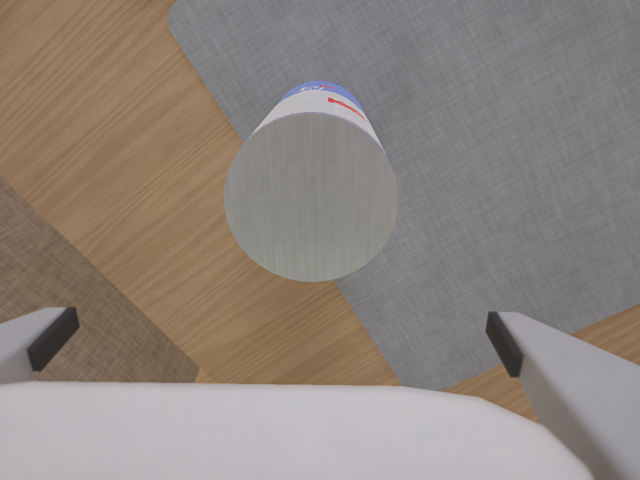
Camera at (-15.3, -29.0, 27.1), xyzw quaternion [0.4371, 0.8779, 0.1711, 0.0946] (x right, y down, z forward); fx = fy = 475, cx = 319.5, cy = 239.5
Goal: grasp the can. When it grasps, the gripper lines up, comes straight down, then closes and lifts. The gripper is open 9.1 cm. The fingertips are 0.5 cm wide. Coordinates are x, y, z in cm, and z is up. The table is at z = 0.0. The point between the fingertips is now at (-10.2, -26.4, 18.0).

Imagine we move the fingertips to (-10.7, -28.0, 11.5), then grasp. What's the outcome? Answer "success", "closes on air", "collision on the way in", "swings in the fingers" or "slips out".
success

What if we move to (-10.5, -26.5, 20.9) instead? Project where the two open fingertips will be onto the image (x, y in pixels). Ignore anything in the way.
(0, 392) and (552, 399)

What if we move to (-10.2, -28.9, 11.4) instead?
(105, 175) and (373, 177)

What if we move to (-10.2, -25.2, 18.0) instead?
(126, 343) and (524, 348)

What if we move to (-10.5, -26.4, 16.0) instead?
(121, 267) and (470, 270)
